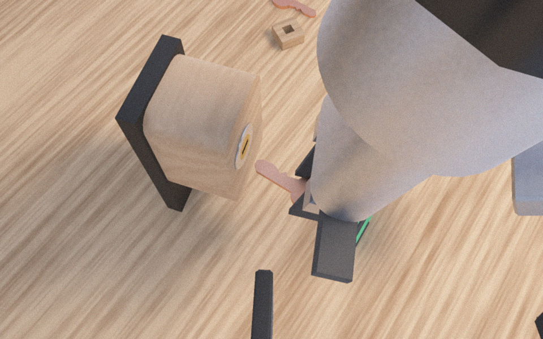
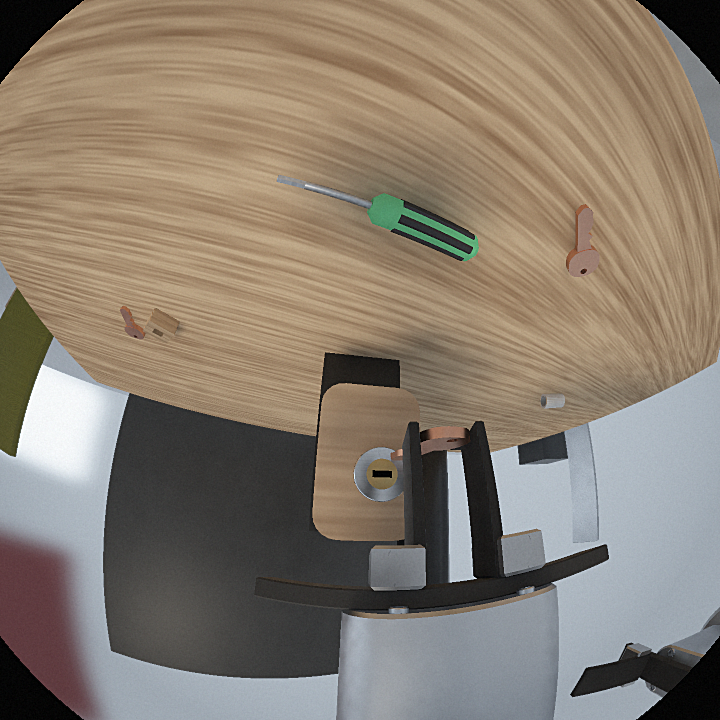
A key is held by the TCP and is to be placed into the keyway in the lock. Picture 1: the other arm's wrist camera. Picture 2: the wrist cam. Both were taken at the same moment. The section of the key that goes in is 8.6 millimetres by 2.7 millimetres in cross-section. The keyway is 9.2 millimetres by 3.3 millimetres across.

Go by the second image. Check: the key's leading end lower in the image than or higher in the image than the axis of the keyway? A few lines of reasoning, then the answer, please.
Tip at [395, 457], keyway at [382, 474]
Gap along the axis ≈ 7.4 mm
Pushed straight in, it lands at [391, 459]
Its miss has a component of 14.1 px up in the image
Scale that way ≈ 2.1 px/mm
Offset = 14.1 / 2.1 = 6.7 mm
=> Higher
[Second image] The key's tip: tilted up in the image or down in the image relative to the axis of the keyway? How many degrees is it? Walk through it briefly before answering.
Tip at [395, 457]
30 mm back along its center line: [435, 442]
If it were straight, that would be at [417, 445]
The difference has a component of 3.3 px up in the image
At about 2.77 px/mm, that's 3.3 / 2.77 = 1.2 mm
Its rear end leans asin(1.2 / 30) = 2° that way, so its tip points down in the image
=> Down, 2°
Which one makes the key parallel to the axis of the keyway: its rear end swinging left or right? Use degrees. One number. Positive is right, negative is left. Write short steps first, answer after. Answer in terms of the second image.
Tip at [395, 457]
30 mm back along its center line: [435, 442]
If it were straight, that would be at [417, 445]
The difference has a component of 19.5 px right
At about 2.65 px/mm, that's 19.5 / 2.65 = 7.4 mm
Its rear end leans asin(7.4 / 30) = 14° that way, so its tip points left
=> -14
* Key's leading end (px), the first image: [255, 162]
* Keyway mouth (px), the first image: [245, 146]
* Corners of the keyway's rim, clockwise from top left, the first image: [247, 138], [248, 141], [242, 155], [241, 152]
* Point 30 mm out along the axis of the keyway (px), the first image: [298, 162]
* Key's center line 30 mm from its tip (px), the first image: [302, 190]
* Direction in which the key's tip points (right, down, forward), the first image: [-0.84, -0.51, 0.19]
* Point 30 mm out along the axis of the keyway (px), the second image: [400, 467]
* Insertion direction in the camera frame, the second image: [-0.14, 0.46, 0.88]
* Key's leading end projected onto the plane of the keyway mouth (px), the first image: [243, 158]
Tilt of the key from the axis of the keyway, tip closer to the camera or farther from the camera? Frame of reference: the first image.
Farther
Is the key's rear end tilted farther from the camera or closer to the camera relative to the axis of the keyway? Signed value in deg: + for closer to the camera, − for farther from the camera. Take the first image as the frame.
3
